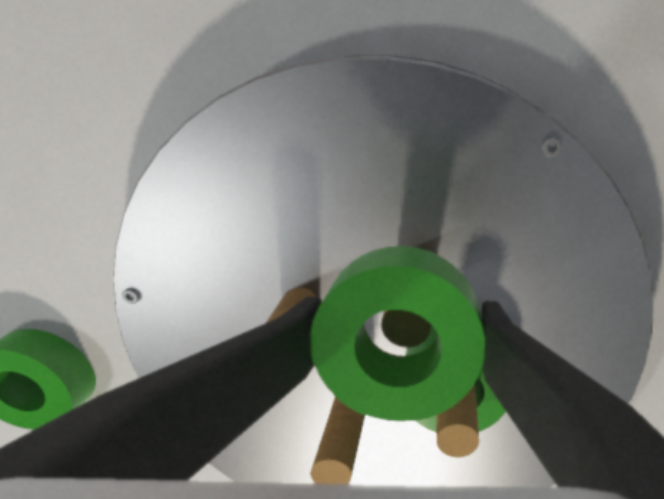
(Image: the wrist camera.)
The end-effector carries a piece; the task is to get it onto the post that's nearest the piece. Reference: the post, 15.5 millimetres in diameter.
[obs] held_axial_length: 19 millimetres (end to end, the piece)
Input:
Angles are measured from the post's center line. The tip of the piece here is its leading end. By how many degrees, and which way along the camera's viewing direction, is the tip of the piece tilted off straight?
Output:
5° away from the camera
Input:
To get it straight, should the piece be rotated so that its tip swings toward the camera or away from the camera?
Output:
Toward the camera
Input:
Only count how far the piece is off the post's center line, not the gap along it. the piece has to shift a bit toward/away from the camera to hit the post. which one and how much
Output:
away, 4 mm
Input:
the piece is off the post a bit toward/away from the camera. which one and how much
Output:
toward, 4 mm
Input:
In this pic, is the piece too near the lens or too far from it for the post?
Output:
Too near
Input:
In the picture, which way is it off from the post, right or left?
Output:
left
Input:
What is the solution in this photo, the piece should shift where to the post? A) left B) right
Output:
B
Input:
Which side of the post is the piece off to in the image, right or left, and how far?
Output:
Left, 1 mm
